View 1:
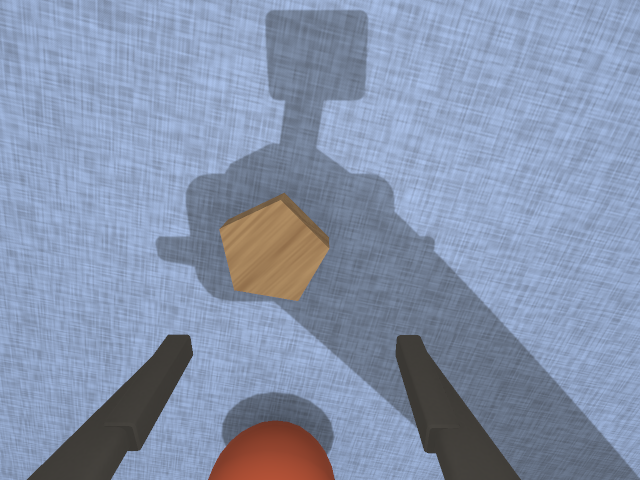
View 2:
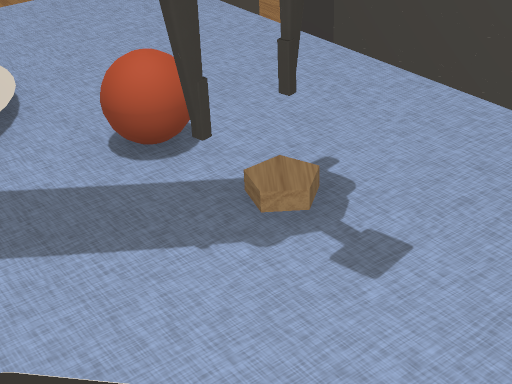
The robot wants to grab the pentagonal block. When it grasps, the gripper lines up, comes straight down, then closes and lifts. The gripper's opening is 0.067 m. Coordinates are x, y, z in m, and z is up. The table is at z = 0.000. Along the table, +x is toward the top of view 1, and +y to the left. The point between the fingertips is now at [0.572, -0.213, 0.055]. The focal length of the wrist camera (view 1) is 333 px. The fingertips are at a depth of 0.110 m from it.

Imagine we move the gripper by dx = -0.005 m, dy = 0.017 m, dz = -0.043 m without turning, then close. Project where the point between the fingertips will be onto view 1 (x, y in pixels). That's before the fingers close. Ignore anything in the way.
[264, 293]

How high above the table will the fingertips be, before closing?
0.011 m

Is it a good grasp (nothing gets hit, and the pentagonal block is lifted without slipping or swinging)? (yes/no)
no
